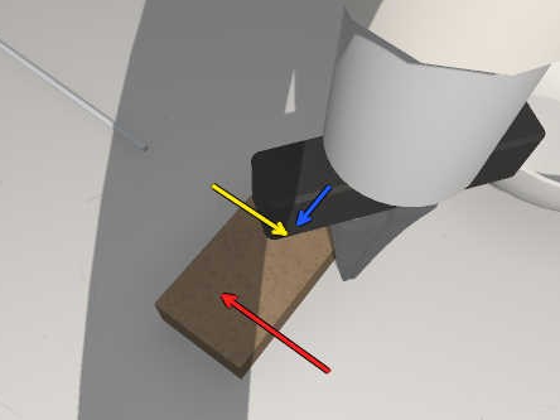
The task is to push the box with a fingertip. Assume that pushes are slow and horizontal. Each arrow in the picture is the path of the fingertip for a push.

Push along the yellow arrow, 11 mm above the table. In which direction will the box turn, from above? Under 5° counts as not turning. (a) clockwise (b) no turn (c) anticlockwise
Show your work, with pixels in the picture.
The push goes from (213, 186) to (284, 233).
In the picture, it goes mostly right.
The center of mass is at (260, 268).
The push's line passes above the center of mass.
Pushing right, above the center of mass, turns it clockwise.
Answer: a
